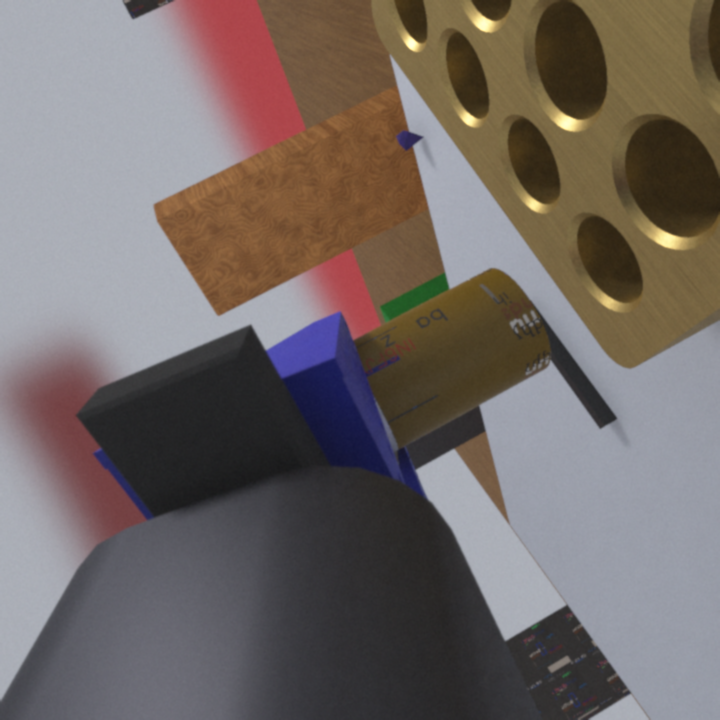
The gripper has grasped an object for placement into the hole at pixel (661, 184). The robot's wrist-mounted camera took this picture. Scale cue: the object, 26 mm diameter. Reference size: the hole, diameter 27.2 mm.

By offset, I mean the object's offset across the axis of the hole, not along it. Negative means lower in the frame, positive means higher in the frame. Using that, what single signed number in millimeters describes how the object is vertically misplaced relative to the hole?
-11.1 mm
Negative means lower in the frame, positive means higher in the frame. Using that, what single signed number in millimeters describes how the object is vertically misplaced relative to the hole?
-11.1 mm
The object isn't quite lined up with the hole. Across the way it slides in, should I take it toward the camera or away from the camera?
toward
